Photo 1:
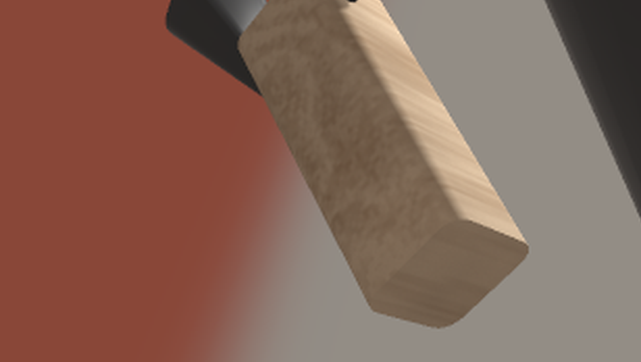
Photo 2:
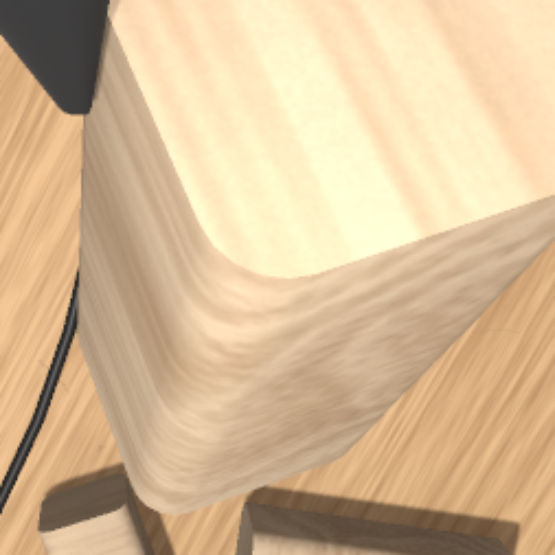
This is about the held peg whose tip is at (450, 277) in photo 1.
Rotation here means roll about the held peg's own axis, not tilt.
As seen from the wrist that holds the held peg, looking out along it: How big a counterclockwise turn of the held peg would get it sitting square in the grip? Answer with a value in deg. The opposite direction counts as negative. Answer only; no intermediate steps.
-18
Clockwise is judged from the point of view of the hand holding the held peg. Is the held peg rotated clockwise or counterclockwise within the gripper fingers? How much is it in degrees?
counterclockwise, 18 degrees
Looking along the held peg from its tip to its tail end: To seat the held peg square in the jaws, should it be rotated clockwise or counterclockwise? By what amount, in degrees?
counterclockwise, 18 degrees
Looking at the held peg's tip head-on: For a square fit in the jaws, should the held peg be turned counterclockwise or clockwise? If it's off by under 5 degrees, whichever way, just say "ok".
counterclockwise
